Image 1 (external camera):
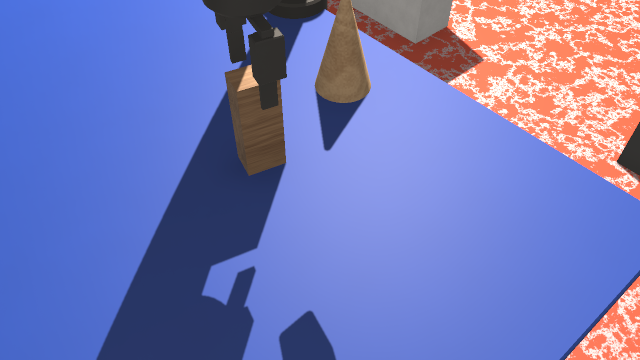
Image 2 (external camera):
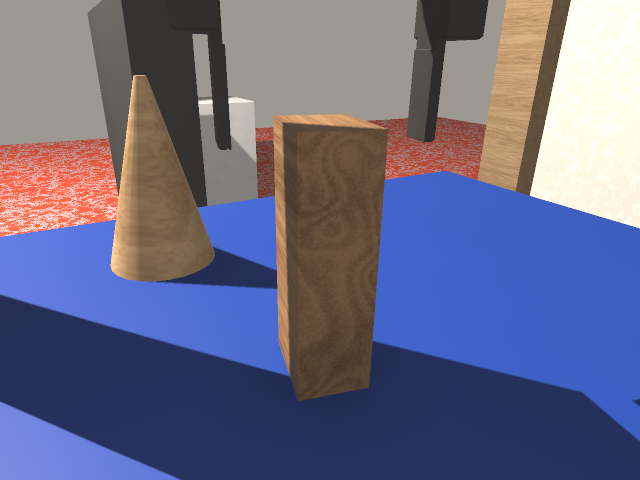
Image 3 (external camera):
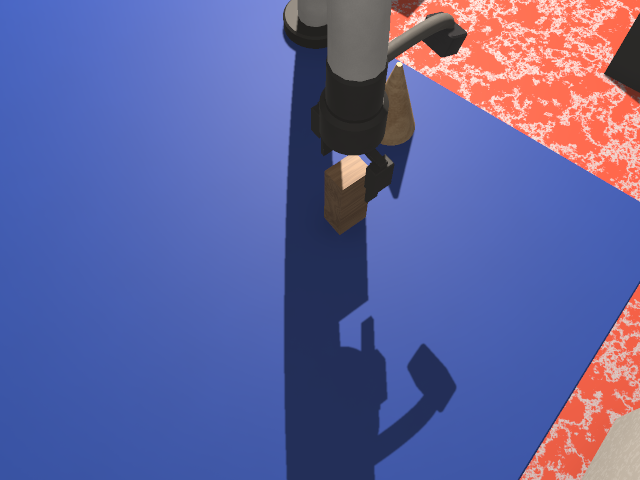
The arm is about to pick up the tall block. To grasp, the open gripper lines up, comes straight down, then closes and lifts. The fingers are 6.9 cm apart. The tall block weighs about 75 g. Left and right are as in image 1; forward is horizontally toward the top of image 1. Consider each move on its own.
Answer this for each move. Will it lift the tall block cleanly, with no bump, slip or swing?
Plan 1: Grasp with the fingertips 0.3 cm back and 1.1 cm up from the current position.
No
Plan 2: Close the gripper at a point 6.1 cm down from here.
Yes
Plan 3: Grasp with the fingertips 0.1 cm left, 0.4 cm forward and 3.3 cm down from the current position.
Yes
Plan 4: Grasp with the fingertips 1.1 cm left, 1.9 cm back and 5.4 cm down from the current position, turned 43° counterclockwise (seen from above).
No
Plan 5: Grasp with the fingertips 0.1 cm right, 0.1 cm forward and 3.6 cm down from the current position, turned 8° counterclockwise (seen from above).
Yes
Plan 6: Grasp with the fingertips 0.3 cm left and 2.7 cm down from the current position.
Yes
